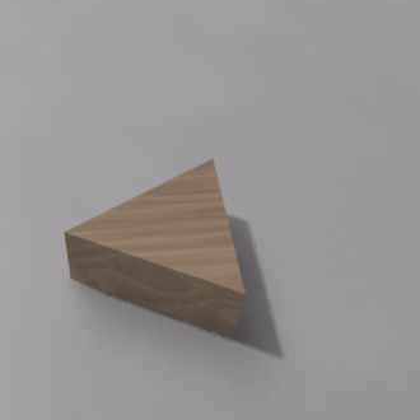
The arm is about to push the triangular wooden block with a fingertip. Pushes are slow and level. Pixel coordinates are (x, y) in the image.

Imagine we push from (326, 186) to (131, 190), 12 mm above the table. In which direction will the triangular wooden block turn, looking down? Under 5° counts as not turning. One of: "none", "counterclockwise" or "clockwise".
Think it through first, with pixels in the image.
In the image, it goes mostly left.
The center of mass is at (171, 248).
The push's line passes above the center of mass.
Pushing left, above the center of mass, turns it counterclockwise.
Answer: counterclockwise
